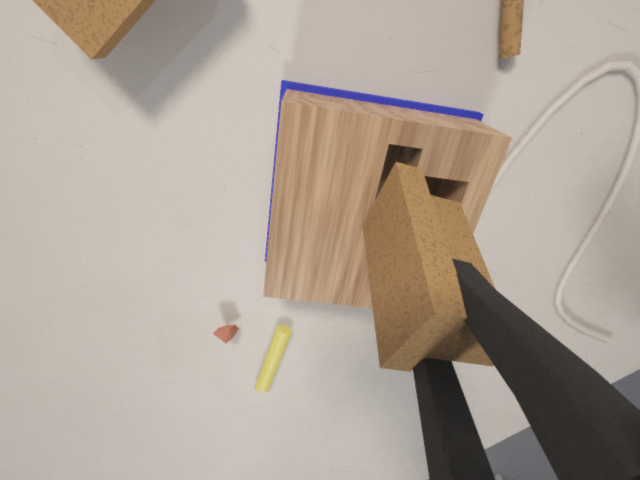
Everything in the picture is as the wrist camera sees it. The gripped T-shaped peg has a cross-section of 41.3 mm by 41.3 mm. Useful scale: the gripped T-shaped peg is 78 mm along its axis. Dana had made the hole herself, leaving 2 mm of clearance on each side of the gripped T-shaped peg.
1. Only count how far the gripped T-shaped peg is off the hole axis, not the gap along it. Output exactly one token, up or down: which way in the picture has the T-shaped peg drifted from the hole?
down
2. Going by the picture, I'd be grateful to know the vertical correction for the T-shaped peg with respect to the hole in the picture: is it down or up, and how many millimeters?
Up, 4 mm
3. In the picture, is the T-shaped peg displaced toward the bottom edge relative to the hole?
Yes
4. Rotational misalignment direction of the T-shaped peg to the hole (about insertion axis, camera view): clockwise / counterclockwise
clockwise
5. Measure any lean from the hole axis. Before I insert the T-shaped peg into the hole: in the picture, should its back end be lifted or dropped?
Lifted
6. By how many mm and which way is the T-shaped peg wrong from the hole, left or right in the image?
4 mm left
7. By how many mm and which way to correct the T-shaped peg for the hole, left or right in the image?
4 mm right
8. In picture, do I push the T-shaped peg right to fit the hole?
Yes
